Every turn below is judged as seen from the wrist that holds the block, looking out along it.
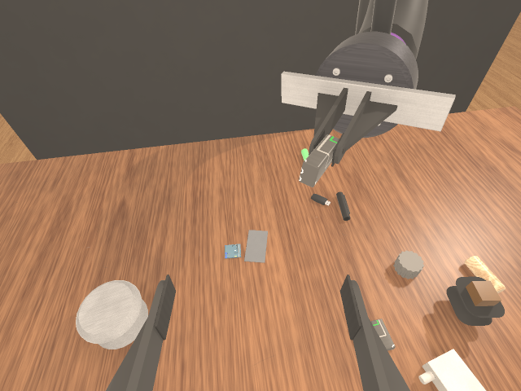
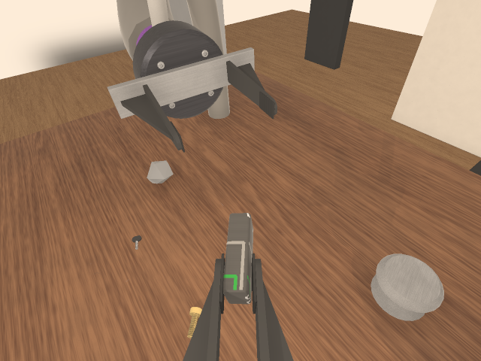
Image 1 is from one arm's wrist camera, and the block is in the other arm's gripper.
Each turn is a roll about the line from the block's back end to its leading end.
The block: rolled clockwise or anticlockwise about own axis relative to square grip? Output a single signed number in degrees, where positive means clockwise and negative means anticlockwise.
-8.2
